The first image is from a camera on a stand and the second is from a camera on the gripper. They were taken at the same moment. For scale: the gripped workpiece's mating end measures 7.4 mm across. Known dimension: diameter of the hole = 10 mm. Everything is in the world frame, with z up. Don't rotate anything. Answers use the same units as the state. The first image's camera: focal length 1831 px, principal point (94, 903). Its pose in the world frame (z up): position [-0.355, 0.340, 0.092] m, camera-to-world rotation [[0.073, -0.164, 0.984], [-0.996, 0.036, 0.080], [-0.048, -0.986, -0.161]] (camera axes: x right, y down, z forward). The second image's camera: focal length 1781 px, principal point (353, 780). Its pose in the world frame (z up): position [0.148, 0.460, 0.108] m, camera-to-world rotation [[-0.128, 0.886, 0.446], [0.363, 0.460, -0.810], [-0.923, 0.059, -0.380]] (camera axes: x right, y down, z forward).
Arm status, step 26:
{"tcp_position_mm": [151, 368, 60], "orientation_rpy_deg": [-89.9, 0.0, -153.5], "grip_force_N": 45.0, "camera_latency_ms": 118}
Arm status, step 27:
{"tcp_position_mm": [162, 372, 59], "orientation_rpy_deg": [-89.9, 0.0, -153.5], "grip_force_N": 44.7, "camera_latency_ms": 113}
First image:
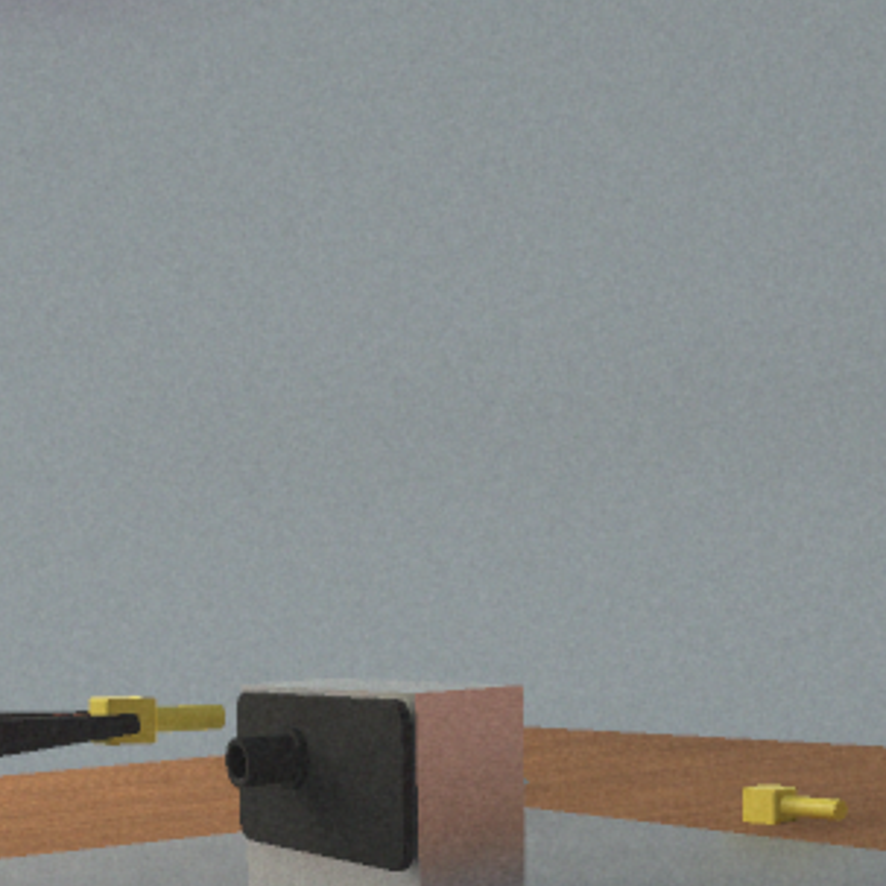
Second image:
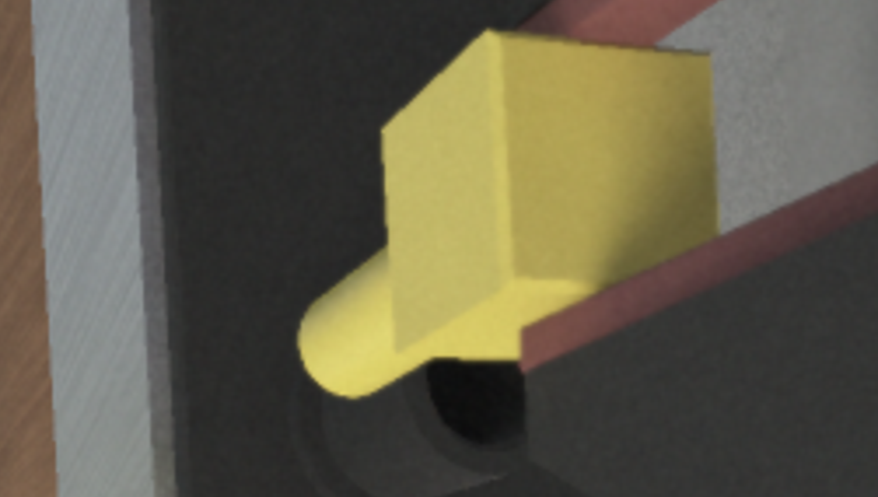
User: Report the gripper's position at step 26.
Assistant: [151, 368, 60]
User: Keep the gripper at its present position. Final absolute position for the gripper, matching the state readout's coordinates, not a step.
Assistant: [162, 372, 59]
